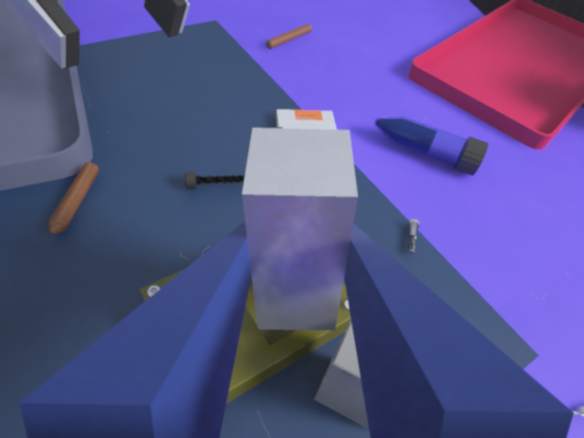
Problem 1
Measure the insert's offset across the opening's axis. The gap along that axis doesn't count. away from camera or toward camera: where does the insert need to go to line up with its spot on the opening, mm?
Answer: away from camera, 6.8 mm
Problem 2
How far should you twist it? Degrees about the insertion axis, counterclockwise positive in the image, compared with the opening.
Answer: +34
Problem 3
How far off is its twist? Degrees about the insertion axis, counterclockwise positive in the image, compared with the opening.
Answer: -34
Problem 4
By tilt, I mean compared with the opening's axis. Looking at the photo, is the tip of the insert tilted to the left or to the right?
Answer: To the right.
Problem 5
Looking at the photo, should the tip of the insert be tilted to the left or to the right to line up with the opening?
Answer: To the left.
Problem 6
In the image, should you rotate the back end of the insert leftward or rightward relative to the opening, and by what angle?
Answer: Rightward, 6°
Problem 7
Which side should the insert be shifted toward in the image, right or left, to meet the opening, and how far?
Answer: Left, 6.8 mm
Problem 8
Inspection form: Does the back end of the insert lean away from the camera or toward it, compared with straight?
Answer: The back end leans 4° away from the camera.
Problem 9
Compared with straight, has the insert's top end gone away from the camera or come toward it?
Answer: Away
